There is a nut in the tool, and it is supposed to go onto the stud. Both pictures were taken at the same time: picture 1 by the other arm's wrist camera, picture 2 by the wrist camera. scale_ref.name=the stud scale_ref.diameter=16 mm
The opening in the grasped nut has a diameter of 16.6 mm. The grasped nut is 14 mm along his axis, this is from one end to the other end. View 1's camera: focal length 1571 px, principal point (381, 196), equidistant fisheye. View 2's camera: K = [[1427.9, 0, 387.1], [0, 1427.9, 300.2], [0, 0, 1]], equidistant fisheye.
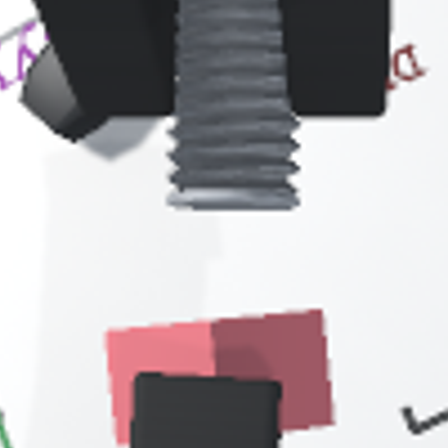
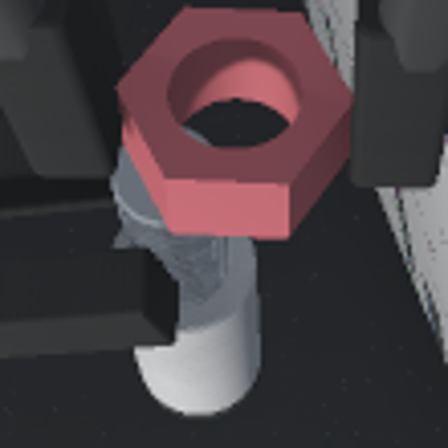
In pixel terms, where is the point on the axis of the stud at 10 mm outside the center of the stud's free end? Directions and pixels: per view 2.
(160, 142)
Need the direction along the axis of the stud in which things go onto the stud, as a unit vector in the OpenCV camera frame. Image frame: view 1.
[0.01, -1.00, 0.08]
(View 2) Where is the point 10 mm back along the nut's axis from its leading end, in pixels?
(235, 108)
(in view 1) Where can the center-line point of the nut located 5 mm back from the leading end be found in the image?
(220, 360)
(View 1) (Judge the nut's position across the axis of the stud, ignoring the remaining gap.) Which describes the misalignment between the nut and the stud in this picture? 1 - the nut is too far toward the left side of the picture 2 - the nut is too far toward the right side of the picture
1
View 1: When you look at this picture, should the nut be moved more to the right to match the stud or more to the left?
right
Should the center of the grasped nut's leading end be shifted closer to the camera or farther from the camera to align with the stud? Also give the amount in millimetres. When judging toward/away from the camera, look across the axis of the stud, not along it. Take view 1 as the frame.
10.5 mm closer
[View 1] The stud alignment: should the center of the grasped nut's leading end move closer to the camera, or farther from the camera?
Closer
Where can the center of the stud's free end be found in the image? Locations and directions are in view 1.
(232, 206)
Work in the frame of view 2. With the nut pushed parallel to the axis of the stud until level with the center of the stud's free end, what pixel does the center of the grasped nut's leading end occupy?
(239, 190)
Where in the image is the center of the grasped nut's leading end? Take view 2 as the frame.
(236, 150)
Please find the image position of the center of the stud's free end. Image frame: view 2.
(166, 173)
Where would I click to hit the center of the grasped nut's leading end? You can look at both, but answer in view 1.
(216, 319)
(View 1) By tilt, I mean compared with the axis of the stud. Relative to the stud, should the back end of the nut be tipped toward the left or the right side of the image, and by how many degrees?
Toward the left side, 7 degrees
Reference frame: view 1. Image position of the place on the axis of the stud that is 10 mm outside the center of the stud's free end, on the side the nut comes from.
(231, 294)
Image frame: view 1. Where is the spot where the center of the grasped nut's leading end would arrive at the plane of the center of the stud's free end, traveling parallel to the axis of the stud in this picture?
(218, 212)
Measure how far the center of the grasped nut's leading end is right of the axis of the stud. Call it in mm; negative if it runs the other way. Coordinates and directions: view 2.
9.8
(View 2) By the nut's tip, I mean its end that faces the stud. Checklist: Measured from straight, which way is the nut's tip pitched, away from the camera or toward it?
The tip is pitched 6° toward the camera.
